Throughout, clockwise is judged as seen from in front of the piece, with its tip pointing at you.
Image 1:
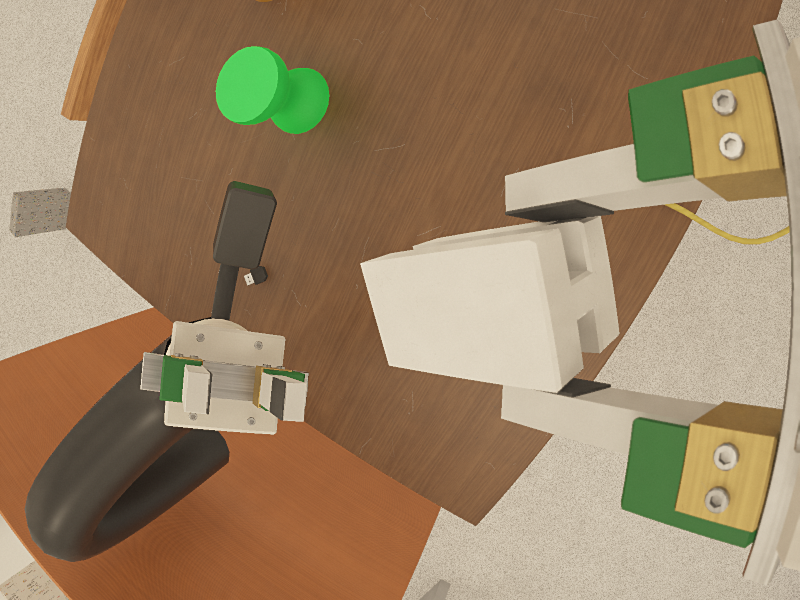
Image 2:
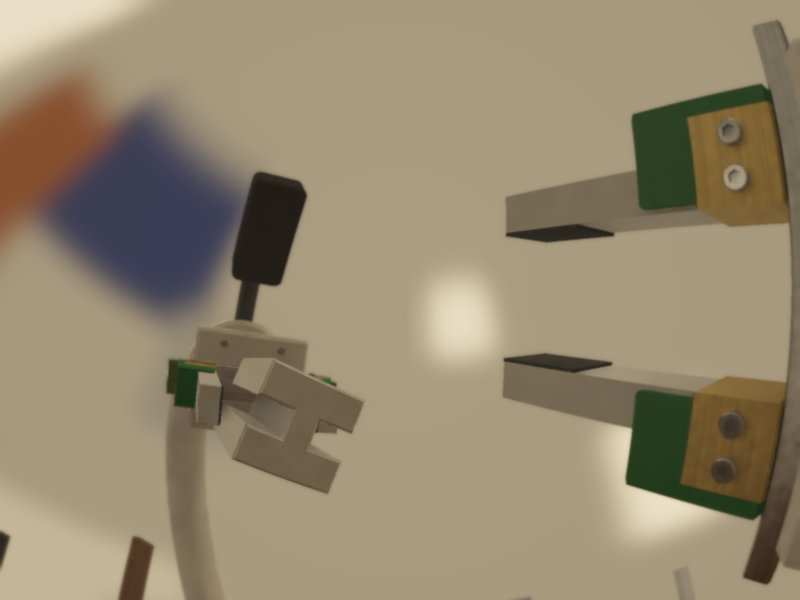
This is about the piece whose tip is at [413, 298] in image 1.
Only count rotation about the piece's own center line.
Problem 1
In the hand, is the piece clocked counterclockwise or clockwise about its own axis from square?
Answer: Clockwise

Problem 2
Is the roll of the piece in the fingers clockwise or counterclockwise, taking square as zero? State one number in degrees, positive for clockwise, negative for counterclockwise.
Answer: 19
